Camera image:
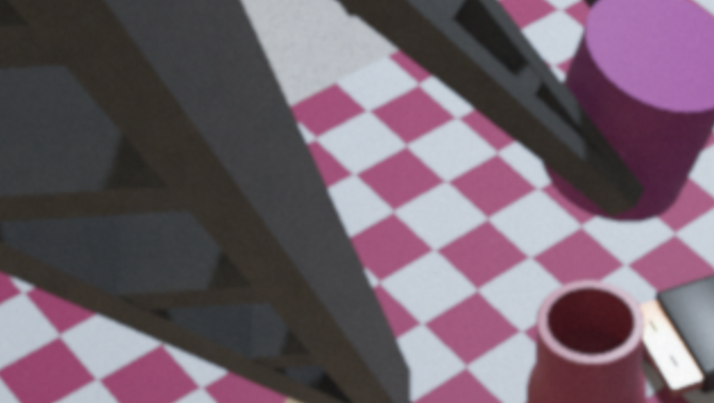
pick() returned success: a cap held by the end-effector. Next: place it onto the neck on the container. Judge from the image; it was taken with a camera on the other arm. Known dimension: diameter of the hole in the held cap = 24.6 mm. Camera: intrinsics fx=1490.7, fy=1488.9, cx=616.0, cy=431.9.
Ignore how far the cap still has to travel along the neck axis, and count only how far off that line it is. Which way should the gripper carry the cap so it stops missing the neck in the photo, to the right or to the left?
It should carry it to the left.
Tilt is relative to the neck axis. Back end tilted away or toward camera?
toward
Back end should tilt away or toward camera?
away
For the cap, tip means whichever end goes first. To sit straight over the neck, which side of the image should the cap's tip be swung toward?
Right
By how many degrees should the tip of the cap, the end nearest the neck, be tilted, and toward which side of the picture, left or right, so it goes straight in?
14.6° to the right
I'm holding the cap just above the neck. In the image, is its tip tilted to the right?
No
